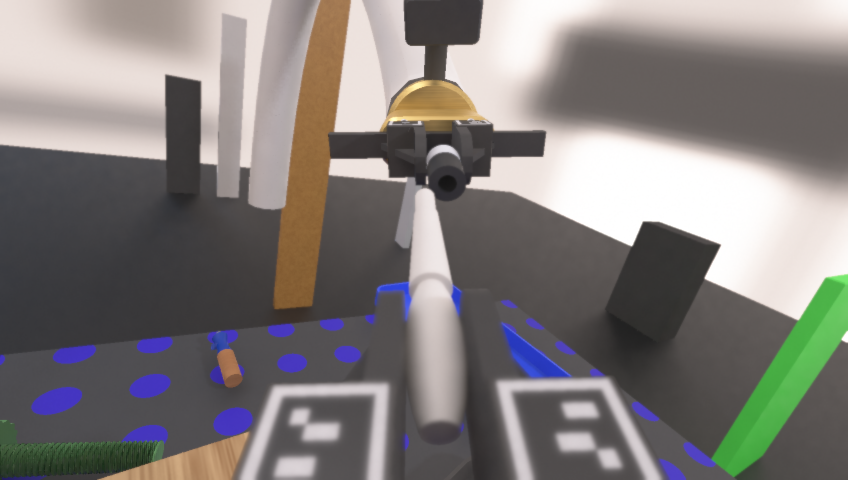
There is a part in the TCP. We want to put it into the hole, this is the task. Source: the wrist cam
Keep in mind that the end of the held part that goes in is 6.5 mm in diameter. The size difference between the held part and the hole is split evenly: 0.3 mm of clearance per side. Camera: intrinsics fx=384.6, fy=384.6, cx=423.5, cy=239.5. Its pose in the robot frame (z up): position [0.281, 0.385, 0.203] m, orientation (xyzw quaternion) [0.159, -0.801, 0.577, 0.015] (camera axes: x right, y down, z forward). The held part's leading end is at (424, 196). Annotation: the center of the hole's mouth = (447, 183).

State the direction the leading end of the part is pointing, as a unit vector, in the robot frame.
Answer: [0.30, -0.94, 0.19]
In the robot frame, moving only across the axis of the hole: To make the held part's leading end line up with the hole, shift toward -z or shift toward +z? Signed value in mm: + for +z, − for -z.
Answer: 2
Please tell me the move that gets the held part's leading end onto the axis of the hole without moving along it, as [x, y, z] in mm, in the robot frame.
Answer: [-8.0, -2.1, 2.3]
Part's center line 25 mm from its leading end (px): (427, 233)
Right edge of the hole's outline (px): (456, 182)
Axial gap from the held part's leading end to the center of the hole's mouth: 10 mm
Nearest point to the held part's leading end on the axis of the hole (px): (449, 195)
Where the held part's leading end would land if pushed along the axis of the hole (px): (424, 185)
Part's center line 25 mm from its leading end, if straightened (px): (427, 233)
